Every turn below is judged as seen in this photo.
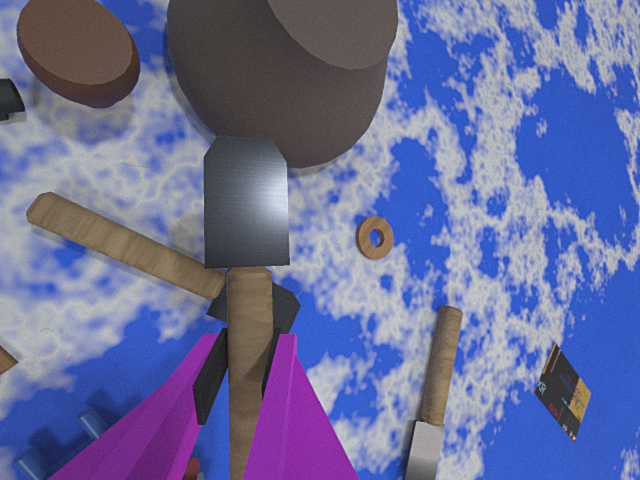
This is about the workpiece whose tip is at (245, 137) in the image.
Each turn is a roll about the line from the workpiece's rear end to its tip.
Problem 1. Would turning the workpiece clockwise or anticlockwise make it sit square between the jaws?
Anticlockwise

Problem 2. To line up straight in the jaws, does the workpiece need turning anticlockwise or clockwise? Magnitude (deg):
19° anticlockwise
